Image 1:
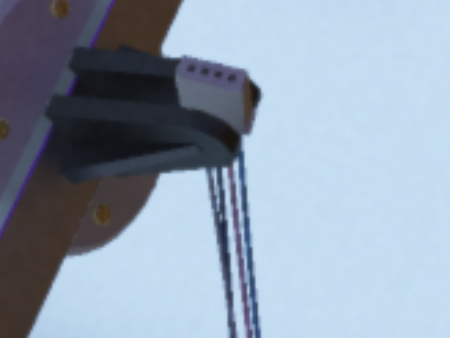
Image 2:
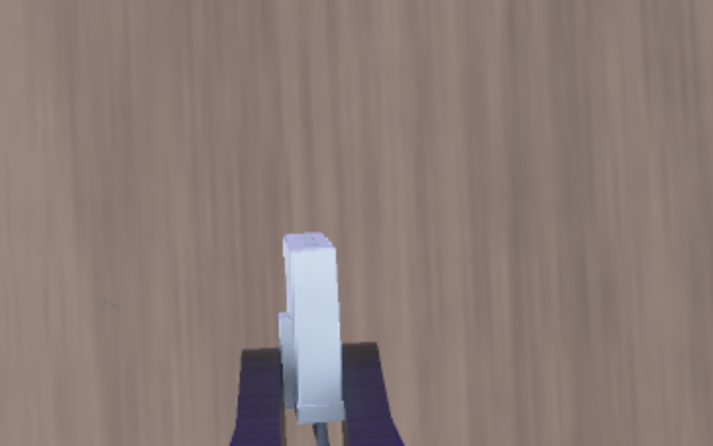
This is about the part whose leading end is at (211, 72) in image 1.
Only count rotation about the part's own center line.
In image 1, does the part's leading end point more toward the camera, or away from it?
toward
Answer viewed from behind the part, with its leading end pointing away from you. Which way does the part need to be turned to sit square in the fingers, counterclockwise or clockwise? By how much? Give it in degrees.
counterclockwise, 4.3°
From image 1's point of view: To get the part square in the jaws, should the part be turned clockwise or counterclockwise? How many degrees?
clockwise, 4.3°
